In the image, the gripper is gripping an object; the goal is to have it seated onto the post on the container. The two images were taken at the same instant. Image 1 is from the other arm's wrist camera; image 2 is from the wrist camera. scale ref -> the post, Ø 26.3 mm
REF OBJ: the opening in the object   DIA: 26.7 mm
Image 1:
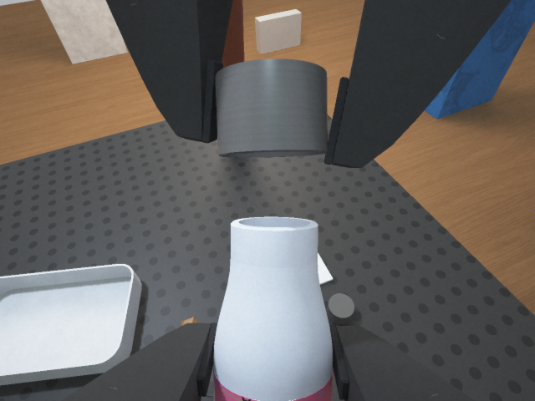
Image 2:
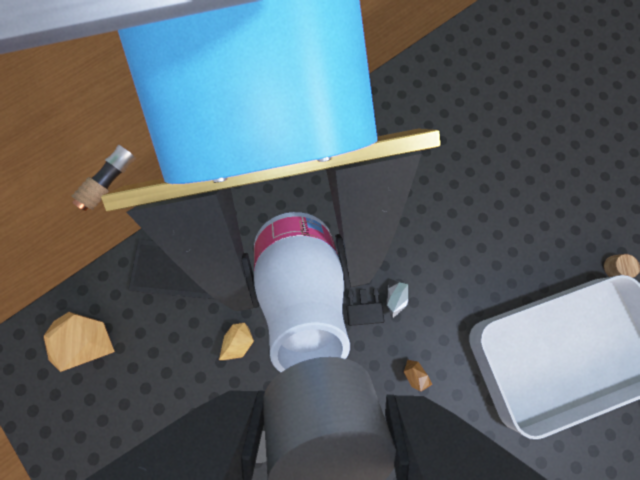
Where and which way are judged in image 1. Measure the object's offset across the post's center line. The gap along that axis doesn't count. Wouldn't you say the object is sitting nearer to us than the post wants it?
Yes
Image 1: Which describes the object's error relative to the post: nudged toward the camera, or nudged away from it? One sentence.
It's nudged toward the camera.
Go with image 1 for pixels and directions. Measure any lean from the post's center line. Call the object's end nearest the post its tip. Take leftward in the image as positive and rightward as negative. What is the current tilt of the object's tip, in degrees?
-2.1°
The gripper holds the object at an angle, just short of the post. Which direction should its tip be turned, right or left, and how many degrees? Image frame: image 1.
Left, 2.1 degrees
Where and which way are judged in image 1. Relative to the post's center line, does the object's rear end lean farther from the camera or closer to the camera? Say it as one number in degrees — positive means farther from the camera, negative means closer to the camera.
-1.1
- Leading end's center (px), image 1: (272, 154)
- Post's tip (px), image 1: (274, 221)
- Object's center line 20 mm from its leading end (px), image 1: (271, 81)
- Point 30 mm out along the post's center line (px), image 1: (275, 121)
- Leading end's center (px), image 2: (318, 395)
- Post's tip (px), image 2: (310, 353)
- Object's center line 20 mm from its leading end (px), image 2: (333, 467)
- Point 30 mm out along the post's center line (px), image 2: (324, 442)
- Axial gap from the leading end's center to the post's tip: 19.8 mm
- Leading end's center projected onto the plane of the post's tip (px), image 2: (309, 341)
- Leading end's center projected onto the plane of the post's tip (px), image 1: (272, 224)
